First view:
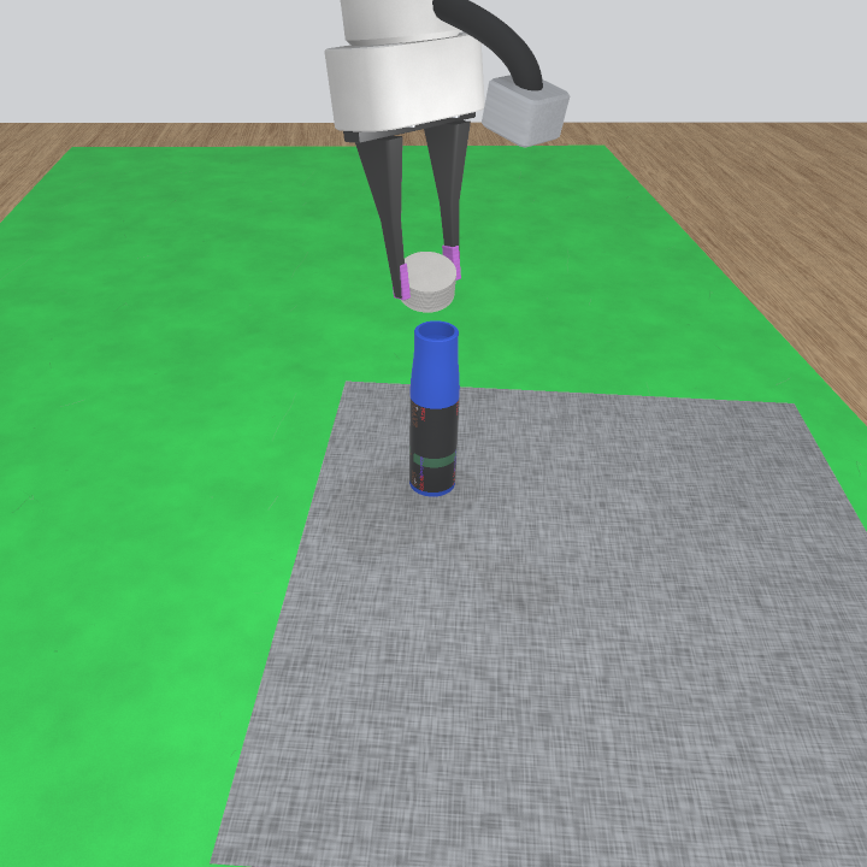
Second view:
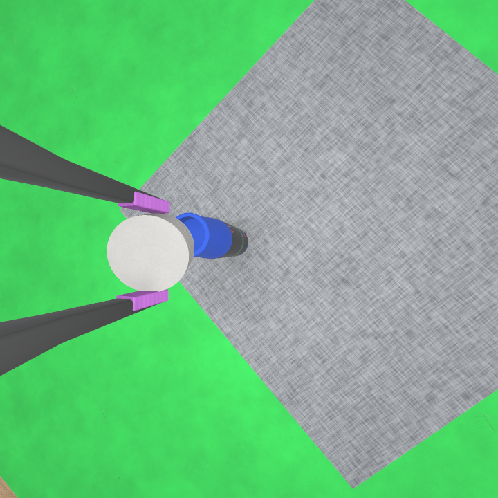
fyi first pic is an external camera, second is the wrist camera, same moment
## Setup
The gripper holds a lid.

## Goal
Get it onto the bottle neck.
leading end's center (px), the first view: [426, 292]
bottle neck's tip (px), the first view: [436, 330]
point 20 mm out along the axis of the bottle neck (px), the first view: [437, 303]
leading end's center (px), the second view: [160, 247]
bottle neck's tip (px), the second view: [187, 234]
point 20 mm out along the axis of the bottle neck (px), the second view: [172, 232]
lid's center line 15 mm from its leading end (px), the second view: [150, 253]
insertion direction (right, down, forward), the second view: [0.18, 0.00, 0.98]
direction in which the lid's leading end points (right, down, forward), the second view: [-0.08, -0.21, 0.97]
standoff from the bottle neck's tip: 29.9 mm
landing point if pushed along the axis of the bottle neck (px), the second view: [185, 247]
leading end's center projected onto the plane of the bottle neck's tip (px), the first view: [425, 333]
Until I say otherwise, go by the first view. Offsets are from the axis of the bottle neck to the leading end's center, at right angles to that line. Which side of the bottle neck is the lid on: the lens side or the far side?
the lens side
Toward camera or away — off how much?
4.8 mm toward the camera.
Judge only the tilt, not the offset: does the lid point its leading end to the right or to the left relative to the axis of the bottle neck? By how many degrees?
left, 2°
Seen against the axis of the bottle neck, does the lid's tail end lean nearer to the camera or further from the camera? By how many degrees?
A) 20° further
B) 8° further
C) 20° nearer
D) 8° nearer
C
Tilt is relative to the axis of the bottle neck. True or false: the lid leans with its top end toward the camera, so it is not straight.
True
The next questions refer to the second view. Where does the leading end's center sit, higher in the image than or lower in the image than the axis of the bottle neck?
lower
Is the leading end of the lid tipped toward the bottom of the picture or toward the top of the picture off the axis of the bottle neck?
up
